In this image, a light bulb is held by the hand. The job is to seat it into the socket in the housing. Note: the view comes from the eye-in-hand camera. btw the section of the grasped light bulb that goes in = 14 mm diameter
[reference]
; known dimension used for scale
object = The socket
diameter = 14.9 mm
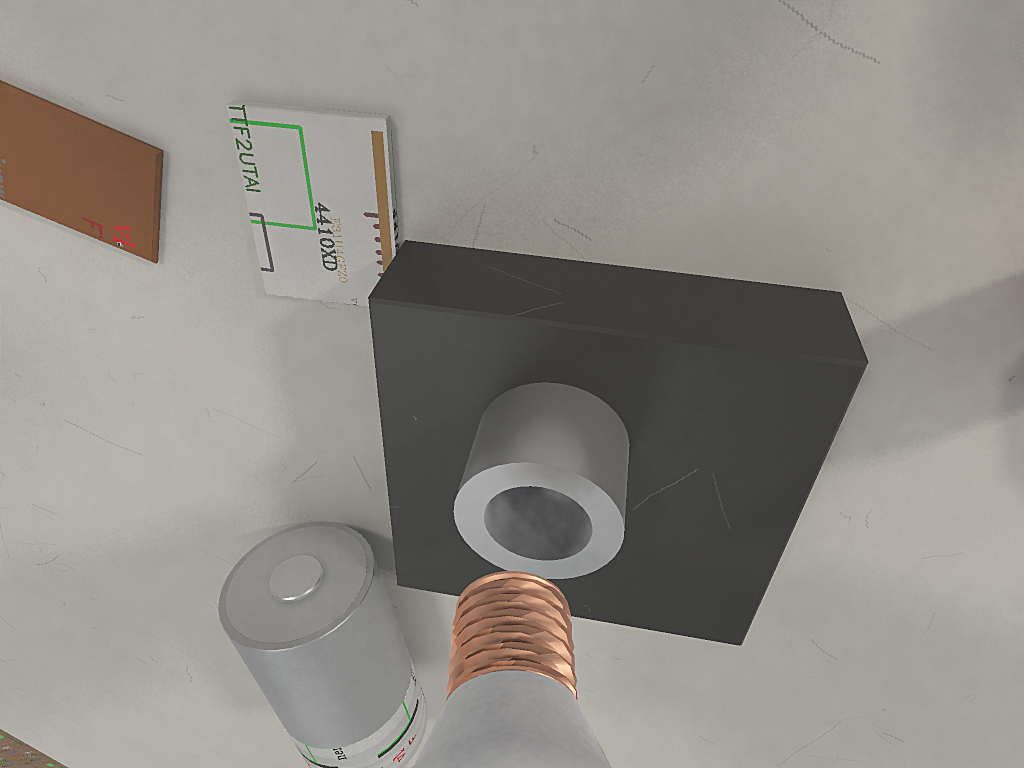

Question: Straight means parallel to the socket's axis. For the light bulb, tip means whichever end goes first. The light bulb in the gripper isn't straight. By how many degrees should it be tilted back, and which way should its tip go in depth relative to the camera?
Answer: 10°, tip toward the camera
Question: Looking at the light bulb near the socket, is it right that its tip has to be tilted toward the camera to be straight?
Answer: Yes
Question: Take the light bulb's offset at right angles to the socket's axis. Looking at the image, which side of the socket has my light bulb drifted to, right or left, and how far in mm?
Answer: Left, 1.1 mm
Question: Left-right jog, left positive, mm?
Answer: -1.1 mm
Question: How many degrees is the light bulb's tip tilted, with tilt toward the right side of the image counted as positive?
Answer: -9°
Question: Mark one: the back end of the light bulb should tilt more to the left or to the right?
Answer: left
